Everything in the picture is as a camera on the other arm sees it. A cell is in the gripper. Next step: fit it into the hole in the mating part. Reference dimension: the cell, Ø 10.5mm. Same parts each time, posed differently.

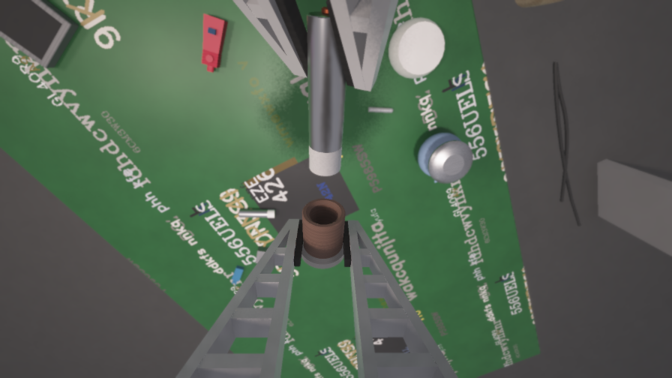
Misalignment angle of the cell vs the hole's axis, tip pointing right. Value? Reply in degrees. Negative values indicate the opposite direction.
0.0
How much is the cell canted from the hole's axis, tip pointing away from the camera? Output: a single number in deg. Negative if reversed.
0.0
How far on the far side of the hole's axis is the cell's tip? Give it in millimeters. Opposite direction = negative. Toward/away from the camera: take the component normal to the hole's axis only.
0.0
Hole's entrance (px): (323, 211)
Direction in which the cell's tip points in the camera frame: [-0.05, 0.79, 0.61]

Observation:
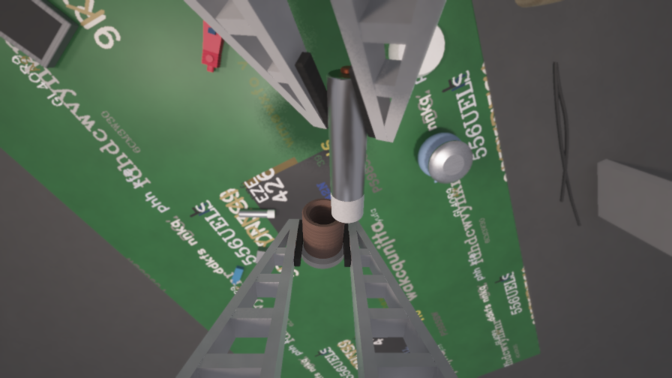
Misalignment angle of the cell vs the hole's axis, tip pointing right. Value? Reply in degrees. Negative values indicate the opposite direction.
3.8
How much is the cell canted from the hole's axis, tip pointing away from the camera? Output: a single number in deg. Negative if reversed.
-2.3
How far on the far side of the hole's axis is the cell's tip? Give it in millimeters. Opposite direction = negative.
-10.1
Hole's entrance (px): (323, 211)
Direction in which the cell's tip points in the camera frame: [0.02, 0.81, 0.58]

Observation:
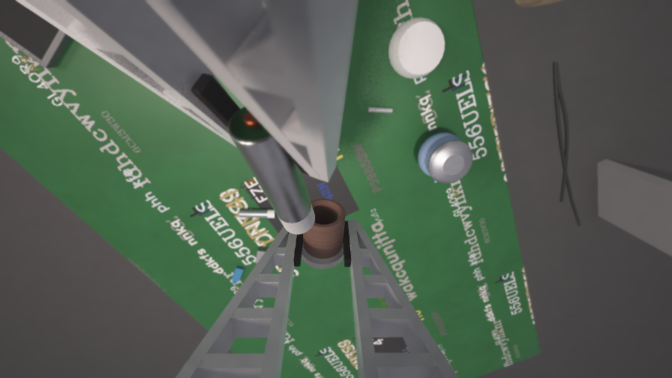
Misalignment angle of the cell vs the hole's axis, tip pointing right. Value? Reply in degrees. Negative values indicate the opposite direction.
7.9
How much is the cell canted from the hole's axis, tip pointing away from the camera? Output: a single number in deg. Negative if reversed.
20.5
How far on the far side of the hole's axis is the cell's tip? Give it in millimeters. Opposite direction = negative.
-12.8
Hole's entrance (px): (323, 211)
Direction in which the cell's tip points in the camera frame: [0.06, 0.52, 0.85]

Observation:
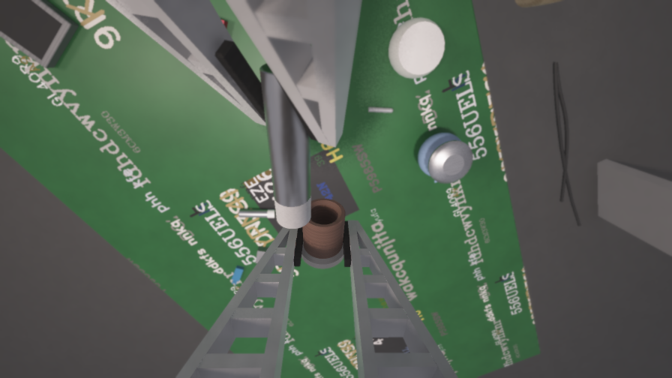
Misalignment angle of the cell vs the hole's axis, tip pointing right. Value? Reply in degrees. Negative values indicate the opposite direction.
-0.3
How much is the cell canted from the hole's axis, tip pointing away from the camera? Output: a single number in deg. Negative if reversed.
-0.4
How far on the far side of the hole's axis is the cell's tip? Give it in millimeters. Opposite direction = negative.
-14.7
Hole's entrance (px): (323, 211)
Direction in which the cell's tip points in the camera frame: [-0.06, 0.79, 0.61]

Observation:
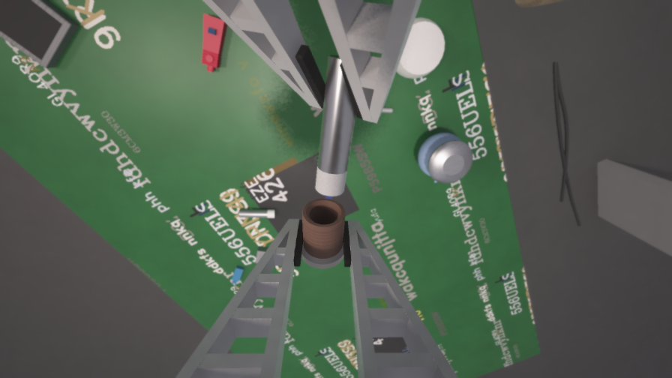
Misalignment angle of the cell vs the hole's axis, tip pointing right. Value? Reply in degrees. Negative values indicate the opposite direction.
-4.4
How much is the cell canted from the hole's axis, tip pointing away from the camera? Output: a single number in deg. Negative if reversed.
-8.9
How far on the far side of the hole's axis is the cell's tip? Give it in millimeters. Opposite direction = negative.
1.4
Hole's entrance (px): (323, 211)
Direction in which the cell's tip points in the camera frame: [-0.12, 0.87, 0.48]

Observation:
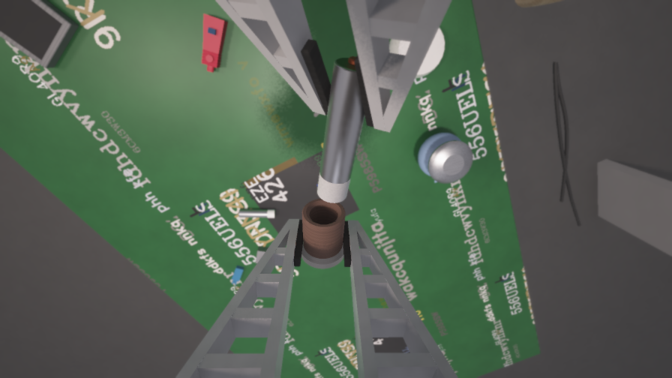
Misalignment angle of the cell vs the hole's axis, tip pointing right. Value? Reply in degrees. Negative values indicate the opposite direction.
-5.4
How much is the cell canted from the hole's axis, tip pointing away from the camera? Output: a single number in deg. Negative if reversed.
3.0
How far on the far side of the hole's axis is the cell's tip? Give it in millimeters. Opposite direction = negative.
-1.8
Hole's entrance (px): (323, 211)
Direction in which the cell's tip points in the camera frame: [-0.14, 0.75, 0.65]

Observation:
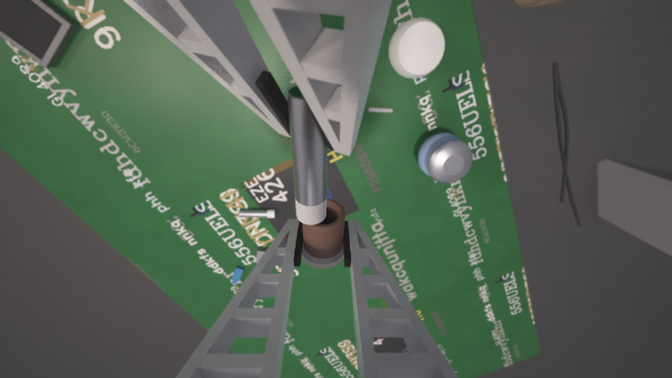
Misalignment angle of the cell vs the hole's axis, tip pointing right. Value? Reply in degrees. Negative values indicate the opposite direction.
0.6
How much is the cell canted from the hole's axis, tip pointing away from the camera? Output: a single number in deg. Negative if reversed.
0.9
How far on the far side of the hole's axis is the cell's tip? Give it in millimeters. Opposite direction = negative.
-5.9
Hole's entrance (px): (323, 211)
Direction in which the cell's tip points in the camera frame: [-0.04, 0.78, 0.63]

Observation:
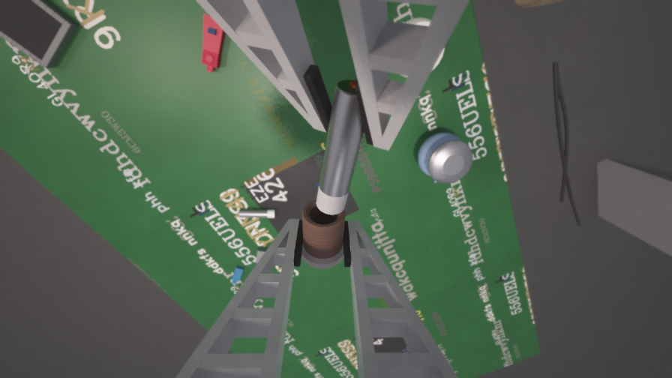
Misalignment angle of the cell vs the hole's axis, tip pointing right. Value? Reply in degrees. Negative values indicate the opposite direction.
-6.8
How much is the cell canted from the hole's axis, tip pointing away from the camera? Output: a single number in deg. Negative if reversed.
3.7
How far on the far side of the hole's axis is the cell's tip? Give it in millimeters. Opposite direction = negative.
-1.9
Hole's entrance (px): (323, 211)
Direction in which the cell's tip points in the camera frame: [-0.17, 0.74, 0.66]
